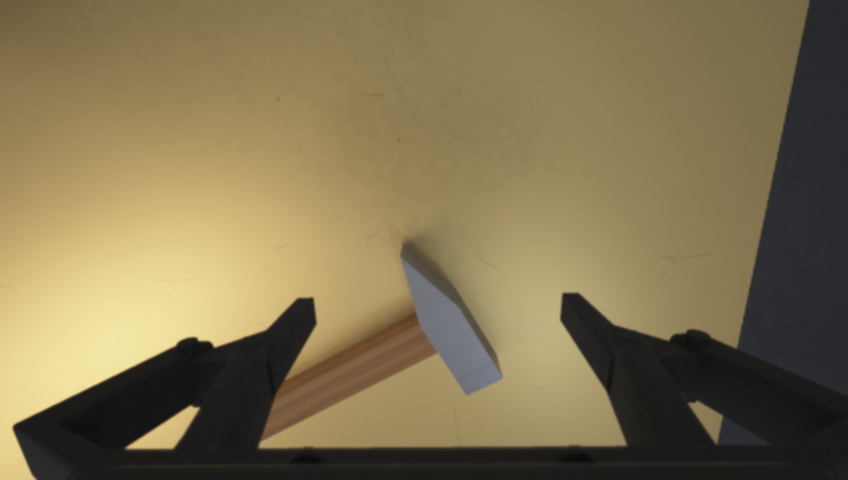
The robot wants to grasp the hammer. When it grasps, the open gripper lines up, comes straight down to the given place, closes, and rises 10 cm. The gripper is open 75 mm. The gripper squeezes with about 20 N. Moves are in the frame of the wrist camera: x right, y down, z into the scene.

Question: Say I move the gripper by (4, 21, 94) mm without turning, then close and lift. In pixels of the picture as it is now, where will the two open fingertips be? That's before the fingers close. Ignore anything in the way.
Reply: (371, 317) and (507, 315)

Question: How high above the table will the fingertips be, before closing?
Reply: 19 mm

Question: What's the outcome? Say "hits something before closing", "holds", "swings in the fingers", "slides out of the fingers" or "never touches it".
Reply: holds

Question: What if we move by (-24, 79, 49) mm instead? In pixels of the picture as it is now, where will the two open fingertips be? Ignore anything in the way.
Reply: (292, 472) and (464, 471)

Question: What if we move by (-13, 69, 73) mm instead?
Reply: (329, 423) and (481, 422)

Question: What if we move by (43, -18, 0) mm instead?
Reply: (455, 252) and (703, 247)

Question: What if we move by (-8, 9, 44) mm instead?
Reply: (326, 312) and (504, 309)

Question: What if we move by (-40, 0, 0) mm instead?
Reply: (185, 311) and (427, 306)

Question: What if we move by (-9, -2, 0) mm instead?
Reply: (285, 303) and (530, 299)

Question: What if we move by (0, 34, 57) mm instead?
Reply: (350, 362) and (516, 360)
